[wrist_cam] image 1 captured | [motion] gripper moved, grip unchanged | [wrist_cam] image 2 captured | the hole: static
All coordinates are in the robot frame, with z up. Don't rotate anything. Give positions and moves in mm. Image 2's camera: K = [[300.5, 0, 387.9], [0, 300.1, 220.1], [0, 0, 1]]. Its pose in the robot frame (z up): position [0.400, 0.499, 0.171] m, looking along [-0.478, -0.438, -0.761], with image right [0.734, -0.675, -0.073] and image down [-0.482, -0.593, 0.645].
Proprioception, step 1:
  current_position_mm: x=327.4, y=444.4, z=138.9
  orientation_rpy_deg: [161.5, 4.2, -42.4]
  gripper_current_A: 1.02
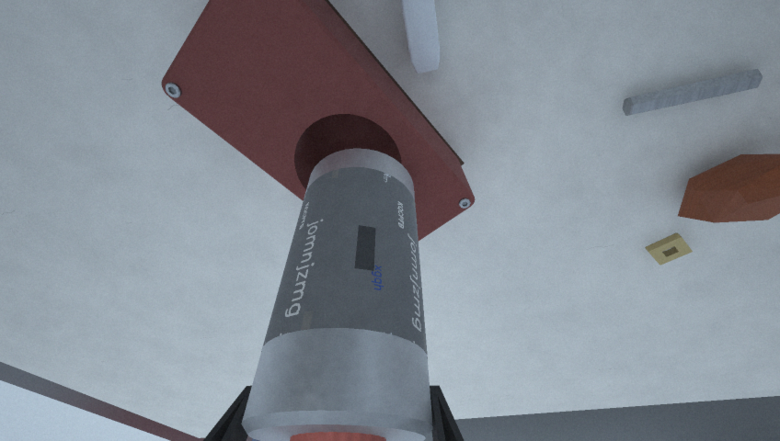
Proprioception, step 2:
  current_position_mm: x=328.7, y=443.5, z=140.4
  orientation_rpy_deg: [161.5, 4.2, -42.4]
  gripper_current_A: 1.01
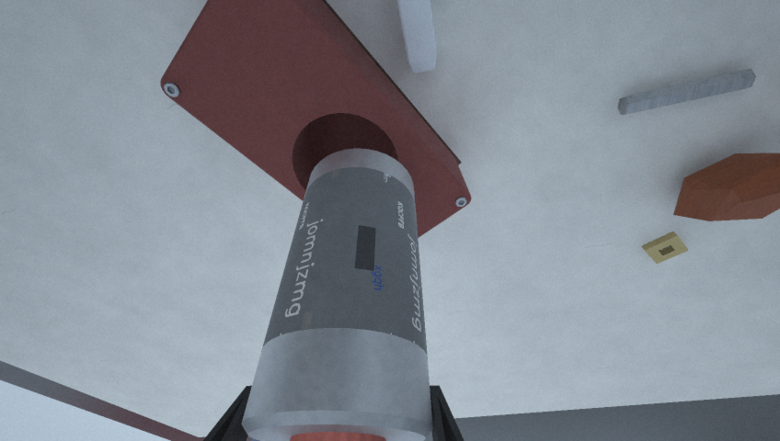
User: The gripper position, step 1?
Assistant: x=327.4, y=444.4, z=138.9
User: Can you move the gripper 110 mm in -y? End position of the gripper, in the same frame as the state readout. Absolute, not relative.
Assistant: x=328.7, y=333.5, z=140.4
